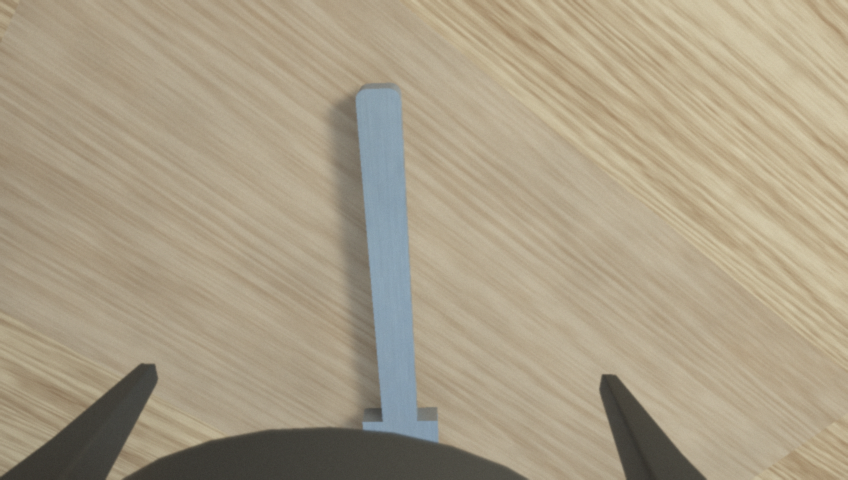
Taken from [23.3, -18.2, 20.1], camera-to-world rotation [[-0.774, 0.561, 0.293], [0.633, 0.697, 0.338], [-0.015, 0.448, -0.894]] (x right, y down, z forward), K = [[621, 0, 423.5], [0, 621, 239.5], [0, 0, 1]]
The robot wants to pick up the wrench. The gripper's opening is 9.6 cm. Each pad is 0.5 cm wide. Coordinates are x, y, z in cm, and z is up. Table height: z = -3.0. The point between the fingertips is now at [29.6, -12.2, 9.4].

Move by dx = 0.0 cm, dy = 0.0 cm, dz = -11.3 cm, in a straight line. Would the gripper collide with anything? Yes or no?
No

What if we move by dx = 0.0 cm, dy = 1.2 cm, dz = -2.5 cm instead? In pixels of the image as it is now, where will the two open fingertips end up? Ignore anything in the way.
[231, 340] and [603, 349]

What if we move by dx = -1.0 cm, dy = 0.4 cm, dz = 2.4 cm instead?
[155, 441] and [690, 454]

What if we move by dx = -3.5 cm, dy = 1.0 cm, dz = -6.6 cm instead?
[346, 193] and [665, 200]

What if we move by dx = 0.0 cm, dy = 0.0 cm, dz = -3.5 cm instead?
[209, 287] and [568, 295]

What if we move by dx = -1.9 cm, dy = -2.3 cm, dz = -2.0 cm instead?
[168, 208] and [595, 217]

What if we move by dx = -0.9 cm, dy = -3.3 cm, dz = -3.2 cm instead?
[129, 180] and [527, 189]

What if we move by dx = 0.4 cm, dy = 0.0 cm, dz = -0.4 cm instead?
[153, 367] and [581, 377]
